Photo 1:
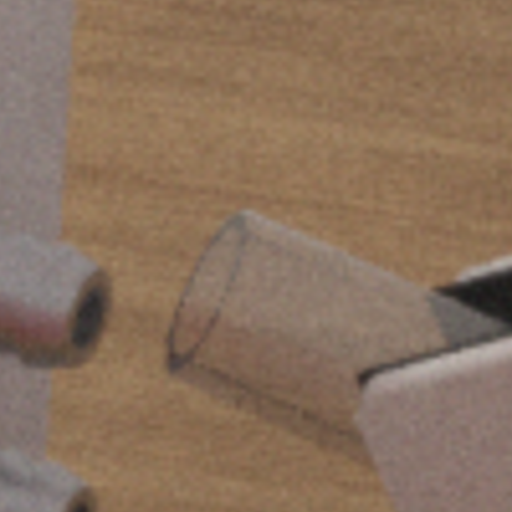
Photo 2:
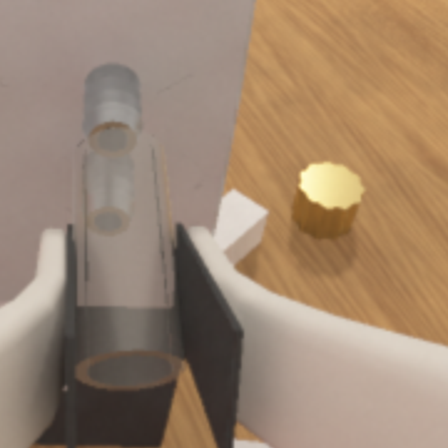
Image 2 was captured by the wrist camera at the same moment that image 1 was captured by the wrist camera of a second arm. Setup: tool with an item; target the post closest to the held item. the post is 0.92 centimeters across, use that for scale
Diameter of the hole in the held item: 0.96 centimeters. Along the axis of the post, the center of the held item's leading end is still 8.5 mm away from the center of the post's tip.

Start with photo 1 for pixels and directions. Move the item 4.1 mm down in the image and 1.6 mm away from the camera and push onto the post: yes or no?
No. Tilt the item's tail end 7° up in the image and 7° towards the camera, pivoting on its leading end. Then make that move, and slide it straight on.
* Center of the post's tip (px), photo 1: [88, 319]
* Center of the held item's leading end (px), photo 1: [206, 292]
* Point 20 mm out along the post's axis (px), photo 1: [351, 400]
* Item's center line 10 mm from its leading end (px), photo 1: [338, 352]
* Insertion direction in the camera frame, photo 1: [-0.87, -0.30, 0.39]
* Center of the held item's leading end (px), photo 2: [119, 156]
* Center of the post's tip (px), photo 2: [112, 140]
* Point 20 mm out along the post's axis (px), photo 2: [113, 240]
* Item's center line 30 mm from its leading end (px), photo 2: [129, 363]
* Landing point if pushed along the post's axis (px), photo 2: [118, 117]
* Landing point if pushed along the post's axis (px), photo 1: [96, 259]
